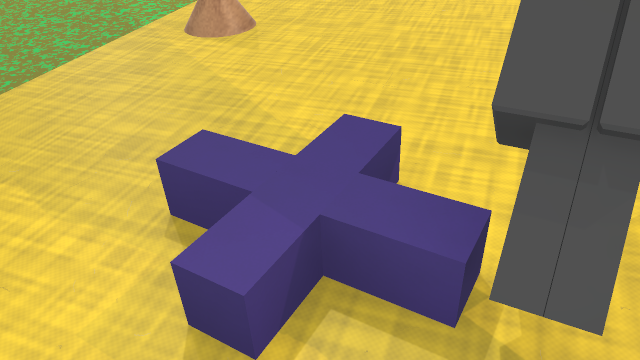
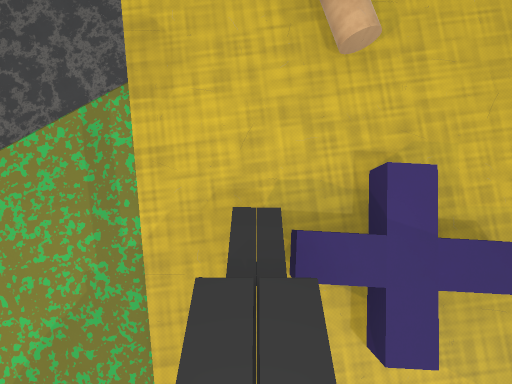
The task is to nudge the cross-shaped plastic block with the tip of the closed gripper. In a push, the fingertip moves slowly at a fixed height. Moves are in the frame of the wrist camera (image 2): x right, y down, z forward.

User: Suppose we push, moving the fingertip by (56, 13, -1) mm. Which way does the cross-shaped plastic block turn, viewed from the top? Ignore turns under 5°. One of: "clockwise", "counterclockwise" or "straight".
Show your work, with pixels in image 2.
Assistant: The push goes from (256, 223) to (362, 248).
In image 2, it goes mostly right.
The center of mass is at (400, 259). Projected to the push's height, it's at (406, 261).
The push's line passes through the center of mass.
Pushing right, through the center of mass, slides it with almost no turn.
Answer: straight

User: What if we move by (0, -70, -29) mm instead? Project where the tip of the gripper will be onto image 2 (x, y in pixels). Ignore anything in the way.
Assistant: (256, 70)

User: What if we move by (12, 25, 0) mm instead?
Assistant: (280, 270)

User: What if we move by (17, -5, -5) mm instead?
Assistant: (289, 214)

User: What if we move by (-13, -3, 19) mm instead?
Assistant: (235, 215)

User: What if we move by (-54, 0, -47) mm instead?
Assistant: (114, 235)
